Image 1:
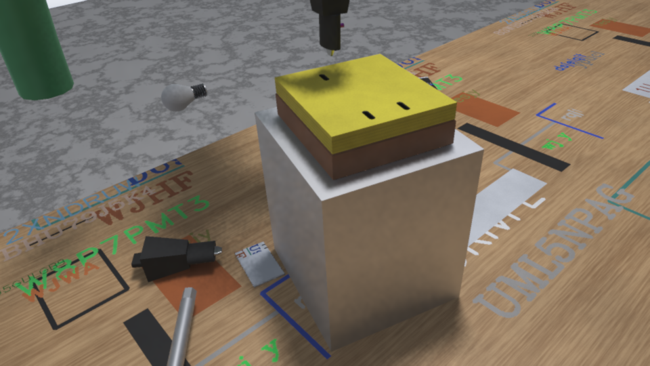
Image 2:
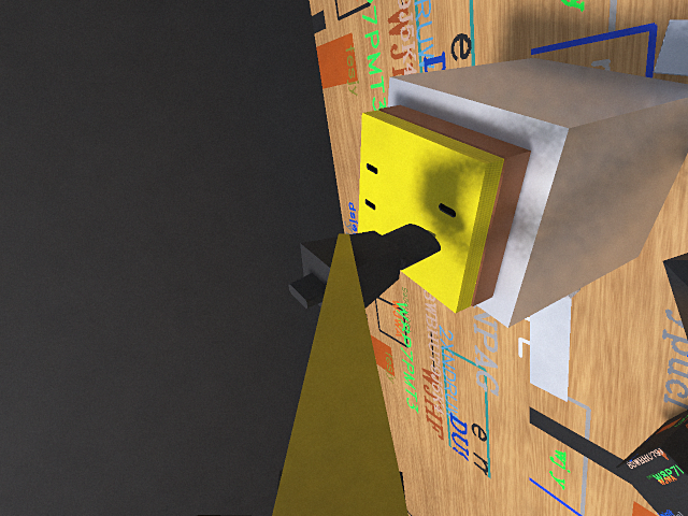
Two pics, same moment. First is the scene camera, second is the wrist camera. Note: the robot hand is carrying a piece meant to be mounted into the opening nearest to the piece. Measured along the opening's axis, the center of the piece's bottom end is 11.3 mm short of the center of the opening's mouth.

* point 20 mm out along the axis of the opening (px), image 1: [322, 44]
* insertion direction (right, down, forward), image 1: [0.05, 0.81, 0.59]

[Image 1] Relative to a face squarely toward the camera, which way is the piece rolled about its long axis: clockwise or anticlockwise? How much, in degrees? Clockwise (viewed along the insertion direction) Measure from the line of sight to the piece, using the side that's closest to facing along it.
Unclear from this view: somewhere between 16° anticlockwise and 46° anticlockwise. I'd look again from closer, or from another side.

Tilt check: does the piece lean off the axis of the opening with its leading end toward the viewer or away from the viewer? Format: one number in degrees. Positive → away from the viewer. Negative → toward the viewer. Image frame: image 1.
-4

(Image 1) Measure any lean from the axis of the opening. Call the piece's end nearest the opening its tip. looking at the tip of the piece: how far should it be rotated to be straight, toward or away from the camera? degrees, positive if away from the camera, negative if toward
+4°
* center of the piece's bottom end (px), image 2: [431, 233]

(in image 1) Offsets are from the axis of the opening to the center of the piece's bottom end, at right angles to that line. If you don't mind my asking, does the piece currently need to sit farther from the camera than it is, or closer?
closer

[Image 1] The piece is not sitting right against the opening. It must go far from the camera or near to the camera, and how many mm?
Near to the camera, by 5.8 mm.
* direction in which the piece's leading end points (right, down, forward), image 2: [0.81, -0.37, 0.45]
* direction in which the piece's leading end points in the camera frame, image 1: [0.02, 0.85, 0.53]
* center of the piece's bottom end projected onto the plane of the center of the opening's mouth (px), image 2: [451, 226]
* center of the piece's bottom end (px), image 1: [330, 55]
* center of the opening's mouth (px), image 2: [447, 210]

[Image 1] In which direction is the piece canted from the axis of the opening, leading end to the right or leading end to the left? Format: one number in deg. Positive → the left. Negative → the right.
+2
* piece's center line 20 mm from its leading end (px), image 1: [329, 20]
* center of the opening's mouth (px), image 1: [324, 77]
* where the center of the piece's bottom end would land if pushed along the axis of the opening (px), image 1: [330, 73]

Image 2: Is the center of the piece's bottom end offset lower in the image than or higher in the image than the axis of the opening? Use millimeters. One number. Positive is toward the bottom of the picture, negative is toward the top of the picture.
+7.1

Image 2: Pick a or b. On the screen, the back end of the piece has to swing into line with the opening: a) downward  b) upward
b

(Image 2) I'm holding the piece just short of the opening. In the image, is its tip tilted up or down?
Up
